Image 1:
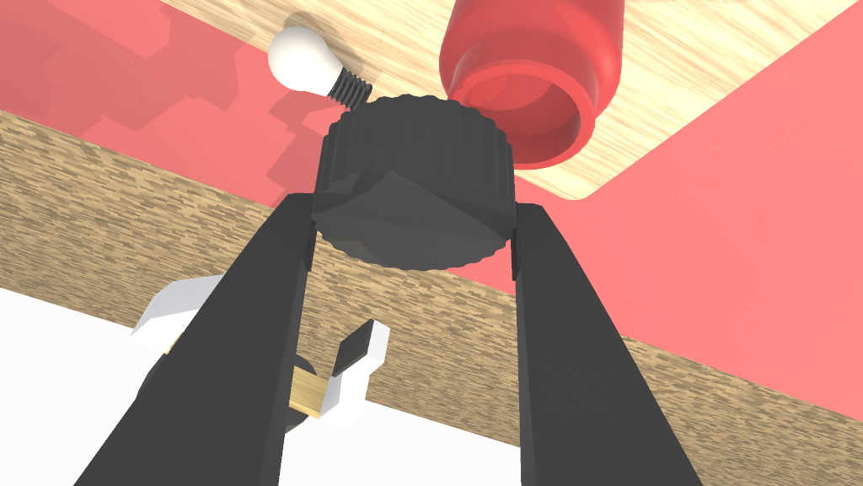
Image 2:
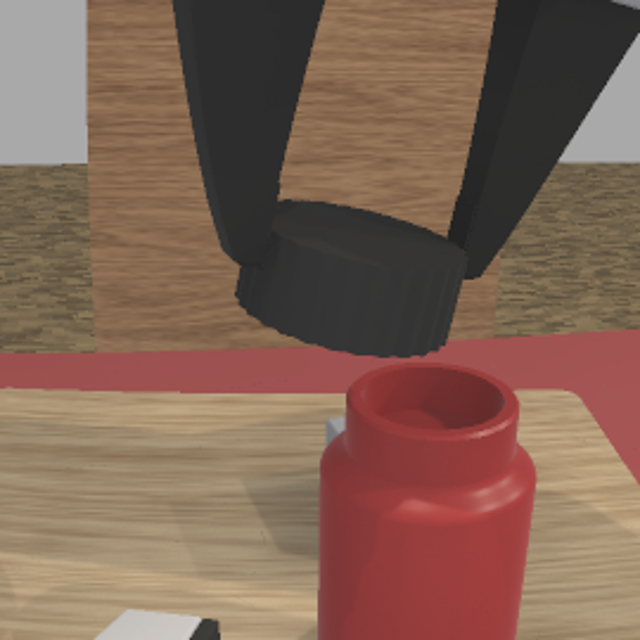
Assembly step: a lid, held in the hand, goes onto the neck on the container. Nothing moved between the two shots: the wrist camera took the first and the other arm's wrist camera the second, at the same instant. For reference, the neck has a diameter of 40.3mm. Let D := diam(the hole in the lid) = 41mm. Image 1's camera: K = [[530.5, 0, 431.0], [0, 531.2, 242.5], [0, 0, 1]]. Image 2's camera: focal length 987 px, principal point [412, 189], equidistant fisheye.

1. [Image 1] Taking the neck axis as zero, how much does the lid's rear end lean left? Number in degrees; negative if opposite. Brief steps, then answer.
Leading end at [417, 162]
10 mm back along its center line: [415, 196]
If it were straight, that would be at [408, 194]
The difference has a component of 7.7 px right
At about 4.2 px/mm, that's 7.7 / 4.2 = 1.8 mm
Its rear end leans asin(1.8 / 10) = 10° that way, so its leading end points left
=> -10
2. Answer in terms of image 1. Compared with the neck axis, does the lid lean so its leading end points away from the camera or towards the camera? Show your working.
If it were straight, the lid would be seen about 51° from end-on
It's seen about 53° from end-on
Its rear end leans 53 - 51 = 2° away from the camera, so its leading end points towards the camera
=> Towards
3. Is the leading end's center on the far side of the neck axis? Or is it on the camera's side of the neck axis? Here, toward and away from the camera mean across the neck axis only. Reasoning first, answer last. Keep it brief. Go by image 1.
Image 1: leading end at [417, 162], neck at [517, 122]
Image 2: leading end at [341, 313], neck at [433, 396]
Let g be the gap along the axis, d the offset away from image 1's camera, and s the offset to the right in image 1
s ≈ -22.7 mm
In image 1 it looks 13.0 mm out along the axis: 0.71 g + 0.7 d + 0.08 s = 13.0
In image 2 it looks 16.3 mm out along the axis: 0.9 g - 0.38 d + 0.22 s = 16.3
Solving: g = 22.8 mm, d = -2.0 mm
=> Camera's side
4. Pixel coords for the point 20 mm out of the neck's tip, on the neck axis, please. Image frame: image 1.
[507, 180]
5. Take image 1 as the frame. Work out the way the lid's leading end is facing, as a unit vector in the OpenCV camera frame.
[0.03, -0.88, 0.48]
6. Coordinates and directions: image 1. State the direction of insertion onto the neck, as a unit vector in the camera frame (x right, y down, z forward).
[0.21, -0.83, 0.51]
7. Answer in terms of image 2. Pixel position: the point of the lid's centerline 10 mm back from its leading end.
[351, 270]
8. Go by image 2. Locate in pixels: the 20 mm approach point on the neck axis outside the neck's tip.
[438, 316]
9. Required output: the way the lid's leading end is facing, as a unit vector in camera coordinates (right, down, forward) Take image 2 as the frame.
[-0.23, 0.96, 0.18]
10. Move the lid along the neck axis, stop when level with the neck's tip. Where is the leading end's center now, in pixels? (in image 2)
[339, 408]
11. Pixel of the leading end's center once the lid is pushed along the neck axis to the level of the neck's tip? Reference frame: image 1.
[436, 98]
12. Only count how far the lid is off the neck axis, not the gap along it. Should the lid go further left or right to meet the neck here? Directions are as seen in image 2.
right
